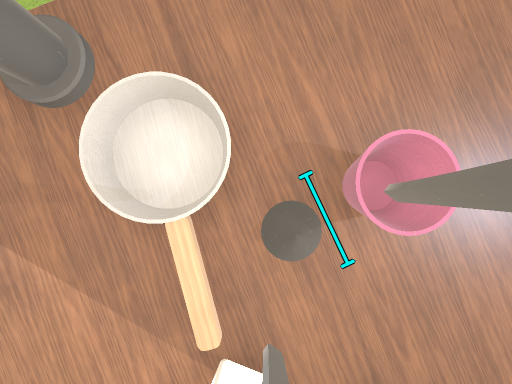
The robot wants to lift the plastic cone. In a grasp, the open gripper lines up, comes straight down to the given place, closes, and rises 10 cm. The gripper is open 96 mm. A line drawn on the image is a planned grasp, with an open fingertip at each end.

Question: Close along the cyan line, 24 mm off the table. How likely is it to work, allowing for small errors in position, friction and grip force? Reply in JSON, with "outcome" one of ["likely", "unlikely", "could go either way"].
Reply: {"outcome": "unlikely"}
